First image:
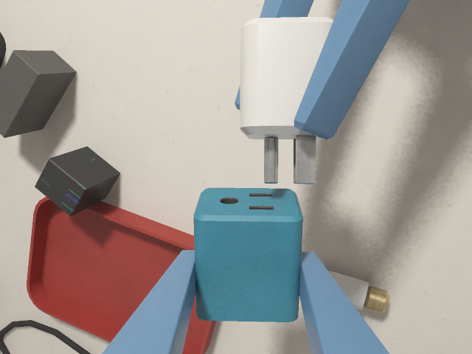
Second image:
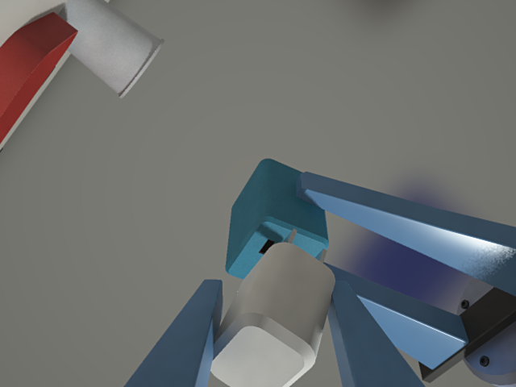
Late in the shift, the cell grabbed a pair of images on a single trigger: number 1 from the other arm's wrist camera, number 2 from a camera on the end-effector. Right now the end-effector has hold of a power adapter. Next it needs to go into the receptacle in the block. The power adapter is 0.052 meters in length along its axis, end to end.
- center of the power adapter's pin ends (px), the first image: (288, 183)
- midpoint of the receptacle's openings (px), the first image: (246, 200)
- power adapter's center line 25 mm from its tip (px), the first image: (288, 109)
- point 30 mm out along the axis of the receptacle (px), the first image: (246, 114)
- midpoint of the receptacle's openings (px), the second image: (275, 261)
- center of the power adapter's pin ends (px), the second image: (298, 252)
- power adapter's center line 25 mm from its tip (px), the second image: (280, 299)
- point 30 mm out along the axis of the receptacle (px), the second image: (275, 325)
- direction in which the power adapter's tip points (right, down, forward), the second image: [0.29, -0.49, 0.82]
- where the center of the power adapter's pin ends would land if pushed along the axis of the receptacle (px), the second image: (297, 239)
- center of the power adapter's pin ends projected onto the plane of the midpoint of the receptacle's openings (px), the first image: (287, 203)
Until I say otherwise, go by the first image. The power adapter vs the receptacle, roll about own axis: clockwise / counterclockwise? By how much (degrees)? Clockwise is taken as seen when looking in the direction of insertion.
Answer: 2 degrees clockwise
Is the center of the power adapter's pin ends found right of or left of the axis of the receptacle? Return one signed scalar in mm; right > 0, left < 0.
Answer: 14.3
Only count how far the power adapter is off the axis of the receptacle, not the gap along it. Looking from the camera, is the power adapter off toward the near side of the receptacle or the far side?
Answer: Near side
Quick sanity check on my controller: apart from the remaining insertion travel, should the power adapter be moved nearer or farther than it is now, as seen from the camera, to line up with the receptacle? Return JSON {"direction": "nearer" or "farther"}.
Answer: {"direction": "farther"}
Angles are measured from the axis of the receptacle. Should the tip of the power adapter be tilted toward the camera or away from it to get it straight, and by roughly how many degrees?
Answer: Away from the camera, 17°
